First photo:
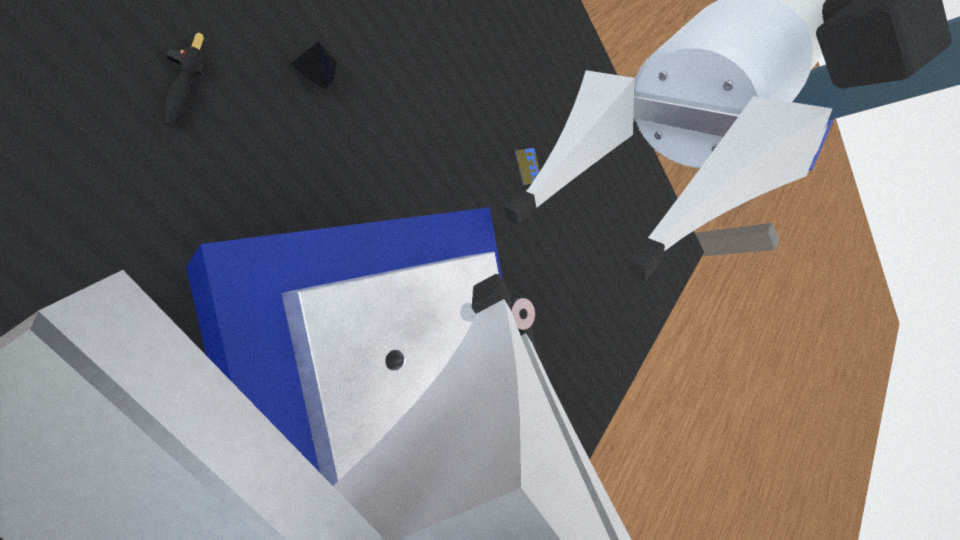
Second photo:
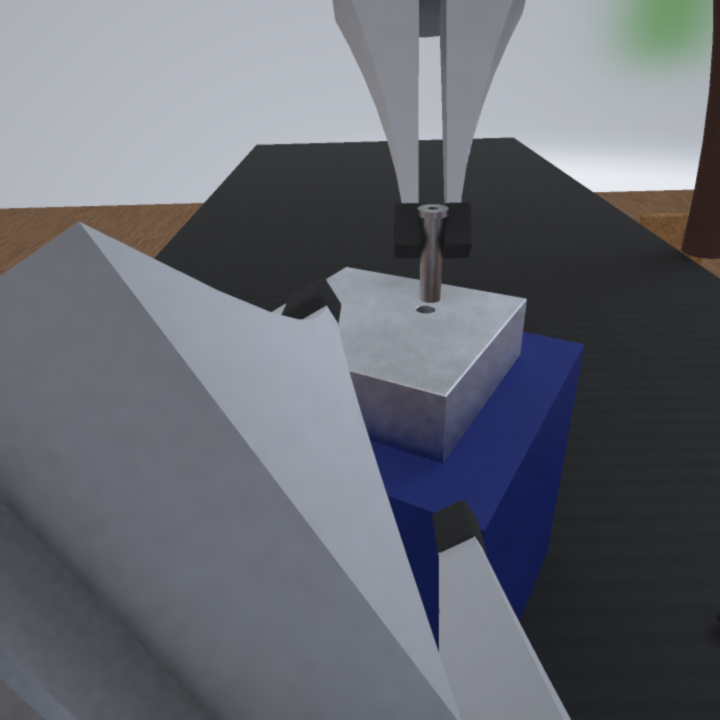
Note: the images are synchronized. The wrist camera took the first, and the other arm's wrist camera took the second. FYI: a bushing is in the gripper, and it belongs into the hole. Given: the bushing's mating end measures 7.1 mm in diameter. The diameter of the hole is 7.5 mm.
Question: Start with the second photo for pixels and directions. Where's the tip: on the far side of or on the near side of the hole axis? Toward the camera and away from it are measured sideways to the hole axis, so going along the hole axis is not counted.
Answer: near side
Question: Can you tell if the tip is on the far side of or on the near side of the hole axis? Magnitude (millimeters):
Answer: near side, 27.3 mm
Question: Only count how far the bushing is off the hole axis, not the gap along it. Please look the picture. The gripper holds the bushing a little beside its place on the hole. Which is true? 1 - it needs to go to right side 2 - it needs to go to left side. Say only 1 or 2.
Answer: 2
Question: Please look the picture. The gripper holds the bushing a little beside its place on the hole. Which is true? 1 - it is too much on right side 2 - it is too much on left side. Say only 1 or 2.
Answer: 1
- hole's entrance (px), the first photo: [395, 360]
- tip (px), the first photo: [468, 312]
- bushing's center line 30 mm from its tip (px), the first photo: [523, 313]
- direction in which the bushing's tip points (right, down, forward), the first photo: [-0.58, 0.06, 0.81]
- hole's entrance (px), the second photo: [425, 309]
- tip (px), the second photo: [430, 298]
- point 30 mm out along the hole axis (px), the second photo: [428, 233]
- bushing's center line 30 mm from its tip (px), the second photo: [433, 208]
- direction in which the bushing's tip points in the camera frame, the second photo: [0.03, 0.87, 0.49]
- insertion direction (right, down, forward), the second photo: [0.03, 0.87, 0.49]
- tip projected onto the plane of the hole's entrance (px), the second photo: [428, 341]
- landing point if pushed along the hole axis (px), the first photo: [445, 311]
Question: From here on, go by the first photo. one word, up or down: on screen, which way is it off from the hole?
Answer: up
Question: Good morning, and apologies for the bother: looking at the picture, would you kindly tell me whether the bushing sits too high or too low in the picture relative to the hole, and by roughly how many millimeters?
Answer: Too high, by 20.5 mm
